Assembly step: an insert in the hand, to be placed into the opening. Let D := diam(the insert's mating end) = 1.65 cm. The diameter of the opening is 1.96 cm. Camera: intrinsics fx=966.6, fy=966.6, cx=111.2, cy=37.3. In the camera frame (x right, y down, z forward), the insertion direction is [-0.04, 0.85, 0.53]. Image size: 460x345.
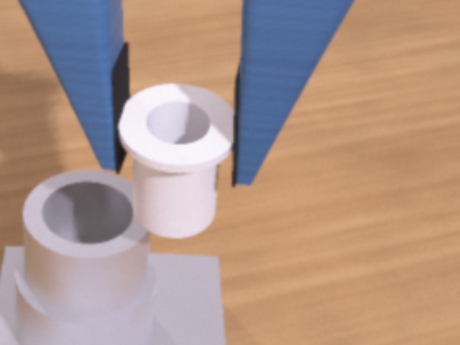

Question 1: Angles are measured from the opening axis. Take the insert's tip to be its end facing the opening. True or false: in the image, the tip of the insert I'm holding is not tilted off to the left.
True
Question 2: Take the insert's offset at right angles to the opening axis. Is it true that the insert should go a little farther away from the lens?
Yes
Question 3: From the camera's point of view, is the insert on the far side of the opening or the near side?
The near side
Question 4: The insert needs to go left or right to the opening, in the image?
Left
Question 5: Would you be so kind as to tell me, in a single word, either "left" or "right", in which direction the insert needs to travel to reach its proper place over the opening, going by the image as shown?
left
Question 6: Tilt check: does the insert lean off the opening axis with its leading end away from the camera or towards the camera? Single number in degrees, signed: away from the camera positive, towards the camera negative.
+5.6
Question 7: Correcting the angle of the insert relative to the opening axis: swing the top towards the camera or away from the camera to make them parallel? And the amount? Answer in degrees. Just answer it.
5.6° away
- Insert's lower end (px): [174, 206]
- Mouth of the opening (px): [87, 211]
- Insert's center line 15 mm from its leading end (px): [176, 152]
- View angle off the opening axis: 47.8°
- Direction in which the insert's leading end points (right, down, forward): [0.01, 0.79, 0.61]
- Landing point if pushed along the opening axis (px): [170, 244]
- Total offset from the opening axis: 19.6 mm
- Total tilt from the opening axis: 5.9°
